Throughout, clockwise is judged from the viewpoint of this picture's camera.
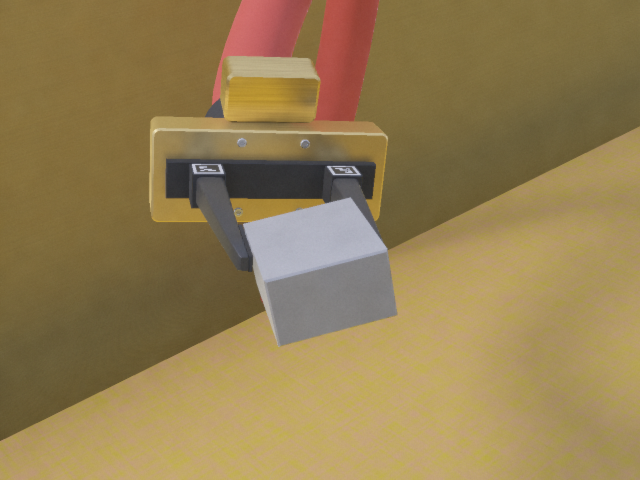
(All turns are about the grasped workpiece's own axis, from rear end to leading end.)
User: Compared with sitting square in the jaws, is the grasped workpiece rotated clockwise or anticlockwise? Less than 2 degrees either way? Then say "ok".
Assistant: Anticlockwise
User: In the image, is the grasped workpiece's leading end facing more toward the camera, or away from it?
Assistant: Toward
